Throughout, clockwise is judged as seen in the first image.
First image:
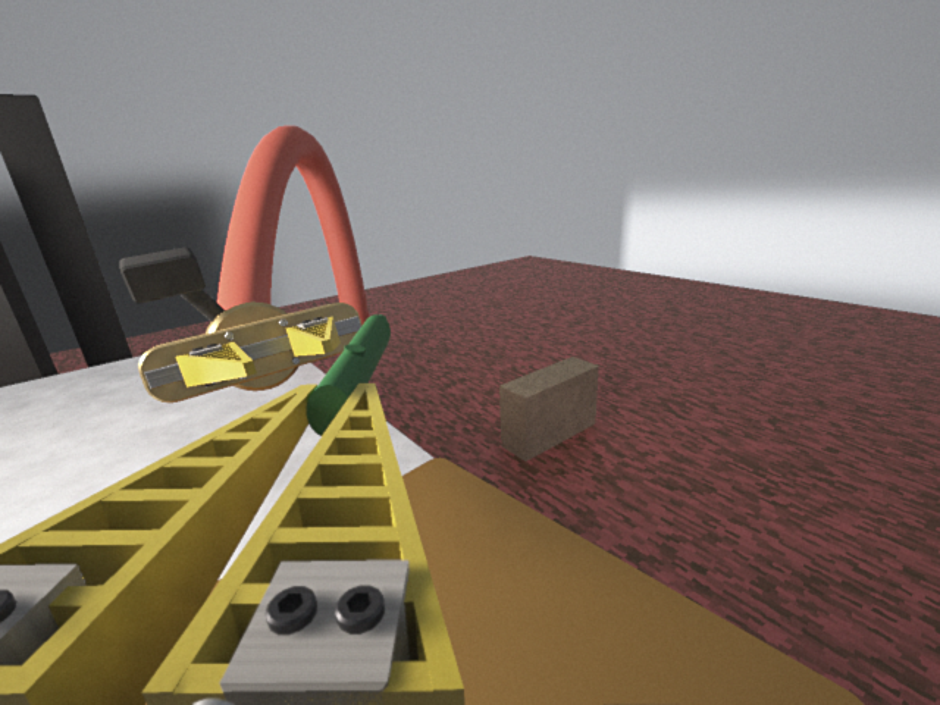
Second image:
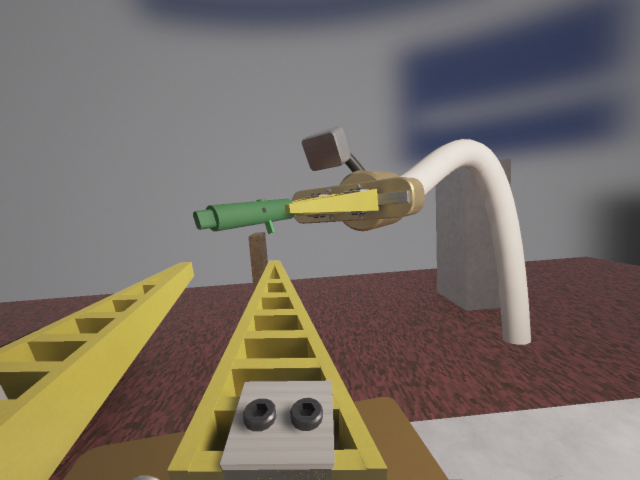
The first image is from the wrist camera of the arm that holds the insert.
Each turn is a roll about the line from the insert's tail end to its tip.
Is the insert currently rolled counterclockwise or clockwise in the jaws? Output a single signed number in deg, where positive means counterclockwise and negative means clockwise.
-12.9
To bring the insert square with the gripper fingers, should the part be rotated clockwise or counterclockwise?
counterclockwise
